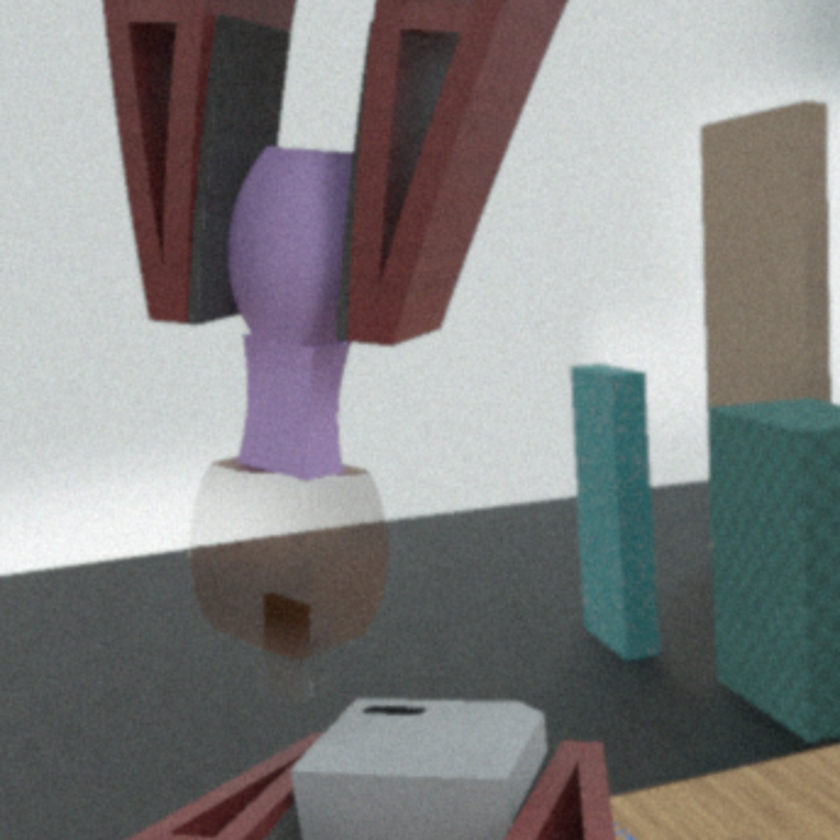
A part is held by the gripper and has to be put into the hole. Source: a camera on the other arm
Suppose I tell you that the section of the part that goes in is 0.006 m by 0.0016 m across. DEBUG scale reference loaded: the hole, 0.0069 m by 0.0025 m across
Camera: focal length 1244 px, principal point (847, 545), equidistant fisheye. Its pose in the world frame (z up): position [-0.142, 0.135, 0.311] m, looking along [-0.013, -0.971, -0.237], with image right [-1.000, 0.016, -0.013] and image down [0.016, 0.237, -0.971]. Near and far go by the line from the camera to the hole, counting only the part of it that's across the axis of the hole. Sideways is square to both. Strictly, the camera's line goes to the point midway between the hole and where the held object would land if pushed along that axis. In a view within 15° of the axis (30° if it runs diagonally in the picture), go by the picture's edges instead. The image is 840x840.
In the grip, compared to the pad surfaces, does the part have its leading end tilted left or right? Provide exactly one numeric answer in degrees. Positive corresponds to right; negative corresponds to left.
0

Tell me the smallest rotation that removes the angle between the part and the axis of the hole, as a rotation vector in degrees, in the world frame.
[2, 8, 0]

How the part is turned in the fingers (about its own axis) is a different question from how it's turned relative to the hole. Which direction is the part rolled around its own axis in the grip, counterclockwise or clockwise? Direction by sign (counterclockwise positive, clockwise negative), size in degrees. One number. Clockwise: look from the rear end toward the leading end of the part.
-20

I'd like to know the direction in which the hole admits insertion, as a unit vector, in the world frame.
[0.01, 0.00, -1.00]

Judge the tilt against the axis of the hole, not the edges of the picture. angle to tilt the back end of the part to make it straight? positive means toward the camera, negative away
-5°

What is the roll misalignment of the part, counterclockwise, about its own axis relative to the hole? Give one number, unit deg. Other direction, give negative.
-20

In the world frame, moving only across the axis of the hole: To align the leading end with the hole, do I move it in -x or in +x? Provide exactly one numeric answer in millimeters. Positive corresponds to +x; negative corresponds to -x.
-11.7

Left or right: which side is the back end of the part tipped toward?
Right

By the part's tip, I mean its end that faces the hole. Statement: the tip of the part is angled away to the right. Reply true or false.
false
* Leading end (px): (287, 692)
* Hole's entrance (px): (394, 710)
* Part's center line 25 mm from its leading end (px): (290, 452)
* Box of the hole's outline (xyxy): [362, 705, 427, 715]
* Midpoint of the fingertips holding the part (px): (296, 324)
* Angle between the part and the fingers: 0 deg
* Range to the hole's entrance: 12.7 cm
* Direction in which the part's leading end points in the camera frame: [-0.15, 0.95, 0.27]
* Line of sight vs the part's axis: 66 deg
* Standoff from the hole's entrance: 1.5 mm
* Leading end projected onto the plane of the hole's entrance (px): (289, 706)
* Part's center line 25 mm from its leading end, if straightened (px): (260, 448)
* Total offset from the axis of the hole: 11.7 mm
